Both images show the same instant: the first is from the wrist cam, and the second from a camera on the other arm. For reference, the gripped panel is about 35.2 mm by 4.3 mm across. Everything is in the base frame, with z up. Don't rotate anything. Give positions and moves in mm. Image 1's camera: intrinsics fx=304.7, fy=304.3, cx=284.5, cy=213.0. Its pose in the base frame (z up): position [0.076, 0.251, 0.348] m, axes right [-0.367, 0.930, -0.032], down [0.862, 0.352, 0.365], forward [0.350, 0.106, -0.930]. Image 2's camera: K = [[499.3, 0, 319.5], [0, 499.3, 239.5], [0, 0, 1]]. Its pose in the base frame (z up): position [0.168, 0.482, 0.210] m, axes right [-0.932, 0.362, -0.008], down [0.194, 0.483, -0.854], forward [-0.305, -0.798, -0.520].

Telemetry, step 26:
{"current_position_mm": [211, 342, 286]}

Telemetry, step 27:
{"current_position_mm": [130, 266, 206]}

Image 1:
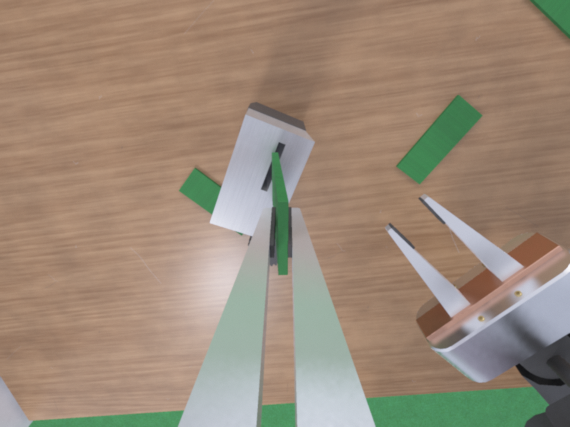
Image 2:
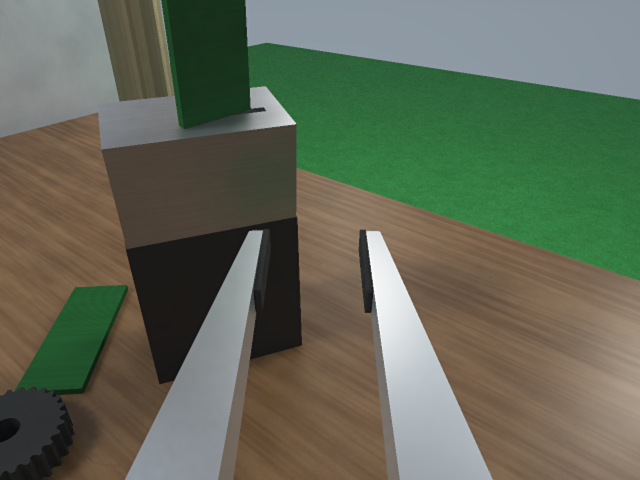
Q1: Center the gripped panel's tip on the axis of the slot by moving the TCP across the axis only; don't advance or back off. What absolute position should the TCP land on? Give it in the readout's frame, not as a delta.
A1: [124, 262, 206]

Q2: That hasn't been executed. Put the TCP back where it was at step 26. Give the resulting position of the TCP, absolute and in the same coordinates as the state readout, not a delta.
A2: [211, 342, 286]
